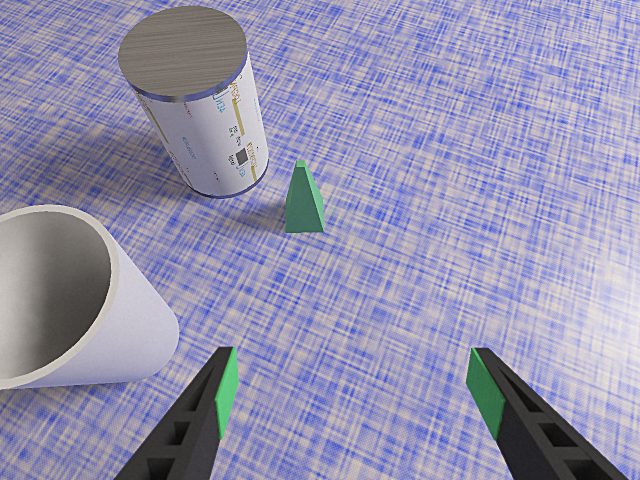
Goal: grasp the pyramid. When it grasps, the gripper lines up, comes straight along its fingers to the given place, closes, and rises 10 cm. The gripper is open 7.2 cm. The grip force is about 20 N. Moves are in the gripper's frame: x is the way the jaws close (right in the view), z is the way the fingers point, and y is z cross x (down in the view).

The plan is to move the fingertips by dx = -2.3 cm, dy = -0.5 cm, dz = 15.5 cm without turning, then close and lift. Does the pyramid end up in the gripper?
No

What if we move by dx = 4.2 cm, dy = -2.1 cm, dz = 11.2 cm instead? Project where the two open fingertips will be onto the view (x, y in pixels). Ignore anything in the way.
(348, 204) and (477, 205)

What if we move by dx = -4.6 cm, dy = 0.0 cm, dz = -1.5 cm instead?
(61, 399) and (322, 400)

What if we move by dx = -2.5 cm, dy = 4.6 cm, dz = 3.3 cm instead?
(201, 401) and (368, 402)

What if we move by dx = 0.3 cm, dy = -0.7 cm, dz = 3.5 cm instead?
(263, 292) and (447, 293)

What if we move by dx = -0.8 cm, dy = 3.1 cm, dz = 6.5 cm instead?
(251, 331) and (397, 332)

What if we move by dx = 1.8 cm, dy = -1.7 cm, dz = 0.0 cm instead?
(295, 318) and (537, 319)

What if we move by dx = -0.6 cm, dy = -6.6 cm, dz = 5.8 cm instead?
(240, 130) and (424, 131)

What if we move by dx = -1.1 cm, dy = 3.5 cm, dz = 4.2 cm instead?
(236, 367) and (398, 367)
